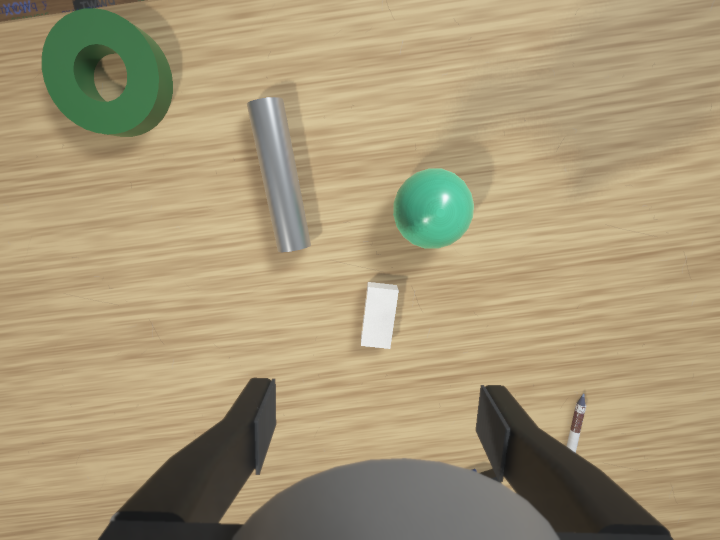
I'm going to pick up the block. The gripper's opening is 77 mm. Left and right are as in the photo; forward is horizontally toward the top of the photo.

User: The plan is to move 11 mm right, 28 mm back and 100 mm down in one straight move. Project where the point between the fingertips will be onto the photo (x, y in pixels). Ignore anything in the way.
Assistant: [387, 356]

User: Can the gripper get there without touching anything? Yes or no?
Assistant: Yes

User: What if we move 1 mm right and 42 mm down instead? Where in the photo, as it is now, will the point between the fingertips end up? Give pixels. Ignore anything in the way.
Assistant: [375, 356]

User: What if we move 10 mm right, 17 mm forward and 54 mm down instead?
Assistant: [391, 314]

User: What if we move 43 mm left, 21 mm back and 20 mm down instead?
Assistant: [276, 421]

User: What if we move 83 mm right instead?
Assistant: [594, 404]

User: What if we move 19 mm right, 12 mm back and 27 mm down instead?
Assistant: [416, 395]

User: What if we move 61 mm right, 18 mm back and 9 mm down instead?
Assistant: [523, 431]

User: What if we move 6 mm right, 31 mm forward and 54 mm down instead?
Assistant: [384, 288]

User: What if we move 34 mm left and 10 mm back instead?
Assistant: [288, 427]
